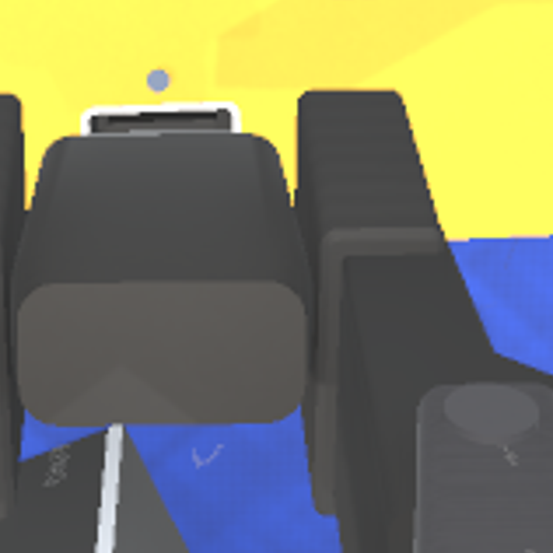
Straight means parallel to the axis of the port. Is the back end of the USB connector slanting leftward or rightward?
It slants rightward.
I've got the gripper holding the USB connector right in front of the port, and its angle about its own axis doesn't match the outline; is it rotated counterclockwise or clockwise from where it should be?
It's rotated 2° clockwise from where it should be.
